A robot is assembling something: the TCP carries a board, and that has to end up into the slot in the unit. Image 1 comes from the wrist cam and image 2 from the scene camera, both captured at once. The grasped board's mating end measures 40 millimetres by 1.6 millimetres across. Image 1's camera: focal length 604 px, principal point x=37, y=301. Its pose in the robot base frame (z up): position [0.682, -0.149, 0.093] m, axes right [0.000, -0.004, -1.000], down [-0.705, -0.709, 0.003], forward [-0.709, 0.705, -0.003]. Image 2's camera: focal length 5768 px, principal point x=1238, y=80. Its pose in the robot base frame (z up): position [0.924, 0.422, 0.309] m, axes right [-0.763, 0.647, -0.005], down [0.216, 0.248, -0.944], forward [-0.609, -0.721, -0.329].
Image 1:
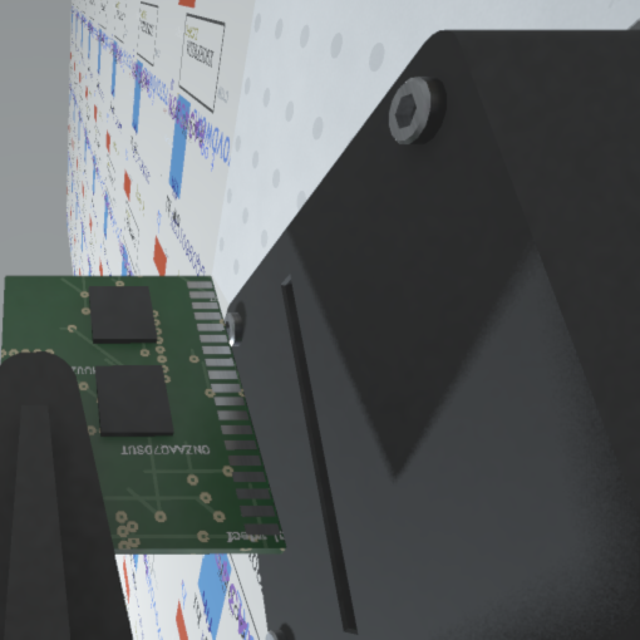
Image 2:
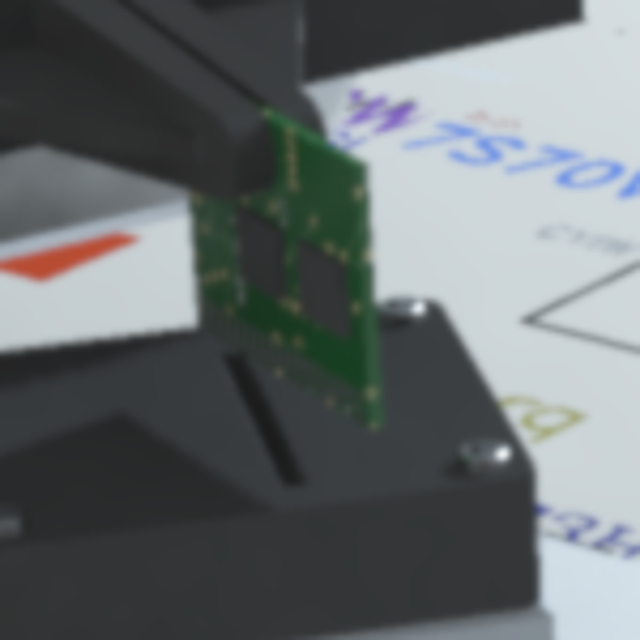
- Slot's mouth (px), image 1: x=314, y=436
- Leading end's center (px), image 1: x=241, y=391
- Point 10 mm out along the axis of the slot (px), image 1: x=231, y=436
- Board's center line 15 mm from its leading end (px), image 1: x=124, y=391
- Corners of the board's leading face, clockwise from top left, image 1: x=212, y=275, x=287, y=547, x=283, y=552, x=209, y=283
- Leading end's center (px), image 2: x=288, y=374
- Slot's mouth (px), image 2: x=262, y=417
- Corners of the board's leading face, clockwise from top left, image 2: x=197, y=325, x=209, y=321, x=383, y=427, x=370, y=430
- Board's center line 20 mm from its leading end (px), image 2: x=277, y=206
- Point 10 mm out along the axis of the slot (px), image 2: x=256, y=334
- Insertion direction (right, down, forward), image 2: [0.01, 0.94, 0.33]
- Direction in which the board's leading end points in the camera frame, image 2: [0.01, 0.94, 0.33]
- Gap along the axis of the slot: 7.2 mm
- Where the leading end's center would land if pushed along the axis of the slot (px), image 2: x=291, y=434
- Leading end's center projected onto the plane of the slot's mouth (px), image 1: x=297, y=391
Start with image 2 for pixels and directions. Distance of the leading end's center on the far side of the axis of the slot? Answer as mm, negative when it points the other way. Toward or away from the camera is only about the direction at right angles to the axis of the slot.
-5.7
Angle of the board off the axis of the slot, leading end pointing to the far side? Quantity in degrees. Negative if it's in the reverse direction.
0
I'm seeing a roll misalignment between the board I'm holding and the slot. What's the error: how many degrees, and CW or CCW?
19° CCW
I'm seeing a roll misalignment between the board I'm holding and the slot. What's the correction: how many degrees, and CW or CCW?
19° CW
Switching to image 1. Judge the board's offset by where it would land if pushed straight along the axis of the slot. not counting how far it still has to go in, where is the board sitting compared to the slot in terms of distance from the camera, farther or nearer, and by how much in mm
farther, 3.6 mm
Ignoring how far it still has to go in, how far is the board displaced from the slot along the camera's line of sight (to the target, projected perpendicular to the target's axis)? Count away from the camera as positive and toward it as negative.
+3.6 mm
